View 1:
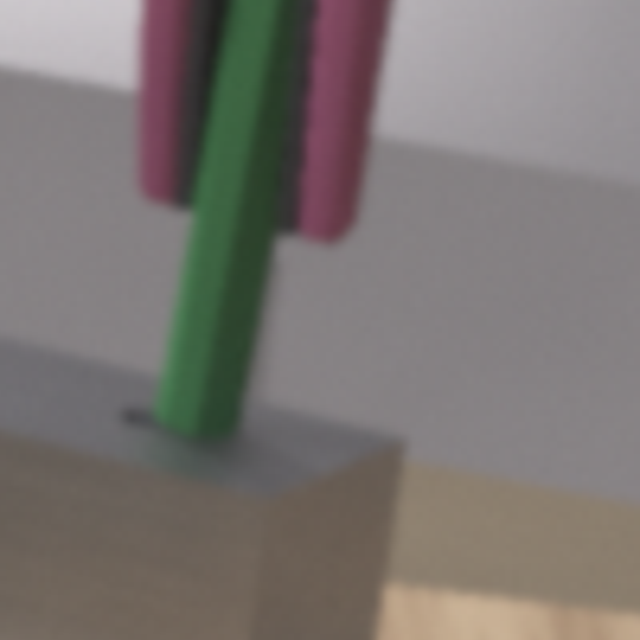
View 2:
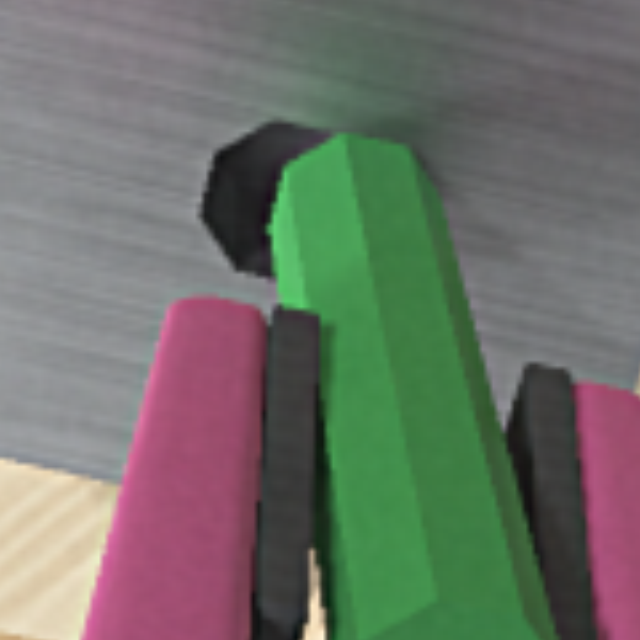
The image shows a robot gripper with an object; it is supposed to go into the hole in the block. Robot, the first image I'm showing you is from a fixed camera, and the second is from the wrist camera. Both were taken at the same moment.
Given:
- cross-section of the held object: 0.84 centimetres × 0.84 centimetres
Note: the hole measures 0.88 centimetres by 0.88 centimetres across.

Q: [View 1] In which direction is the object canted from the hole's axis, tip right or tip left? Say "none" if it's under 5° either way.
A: none
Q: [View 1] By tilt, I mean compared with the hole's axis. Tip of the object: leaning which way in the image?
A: Left
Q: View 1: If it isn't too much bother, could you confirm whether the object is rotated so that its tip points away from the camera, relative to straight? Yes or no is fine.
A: Yes
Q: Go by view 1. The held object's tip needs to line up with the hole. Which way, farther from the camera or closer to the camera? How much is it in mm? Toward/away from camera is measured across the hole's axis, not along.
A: farther, 1.0 mm
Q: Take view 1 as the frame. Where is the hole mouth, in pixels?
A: (163, 420)
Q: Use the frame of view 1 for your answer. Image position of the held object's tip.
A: (196, 423)
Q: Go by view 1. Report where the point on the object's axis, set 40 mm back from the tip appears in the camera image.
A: (267, 57)
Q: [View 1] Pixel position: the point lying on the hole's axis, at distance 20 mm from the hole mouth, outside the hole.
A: (188, 236)
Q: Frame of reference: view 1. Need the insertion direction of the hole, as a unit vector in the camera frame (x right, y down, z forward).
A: [-0.16, 0.95, 0.26]
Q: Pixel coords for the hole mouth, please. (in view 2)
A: (287, 203)
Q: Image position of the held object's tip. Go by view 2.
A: (355, 213)
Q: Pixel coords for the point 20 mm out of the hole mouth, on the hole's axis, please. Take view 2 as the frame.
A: (286, 351)
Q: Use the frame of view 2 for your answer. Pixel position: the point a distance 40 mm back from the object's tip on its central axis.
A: (424, 562)
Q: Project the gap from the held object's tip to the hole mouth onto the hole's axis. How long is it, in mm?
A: 0.4 mm
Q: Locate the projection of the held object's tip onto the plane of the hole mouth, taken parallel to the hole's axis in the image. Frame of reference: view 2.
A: (355, 210)
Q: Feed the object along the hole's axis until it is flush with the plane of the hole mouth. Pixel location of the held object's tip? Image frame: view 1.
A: (196, 427)
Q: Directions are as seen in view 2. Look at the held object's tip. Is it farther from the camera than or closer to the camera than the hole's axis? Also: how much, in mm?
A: farther, 0.5 mm
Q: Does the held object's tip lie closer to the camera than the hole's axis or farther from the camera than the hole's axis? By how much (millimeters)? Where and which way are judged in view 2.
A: farther, 0.5 mm
